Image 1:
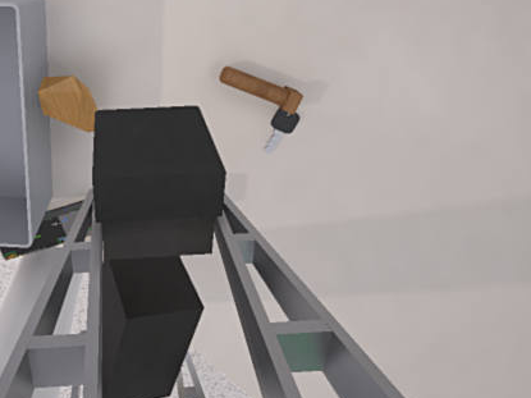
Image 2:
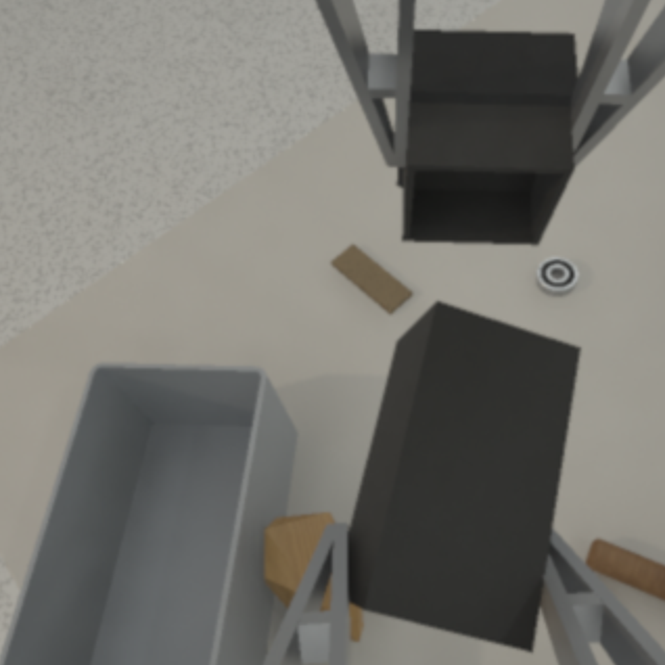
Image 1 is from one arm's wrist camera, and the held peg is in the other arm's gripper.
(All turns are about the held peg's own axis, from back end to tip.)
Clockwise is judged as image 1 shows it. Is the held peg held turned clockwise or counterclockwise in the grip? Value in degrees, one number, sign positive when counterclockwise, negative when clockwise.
14
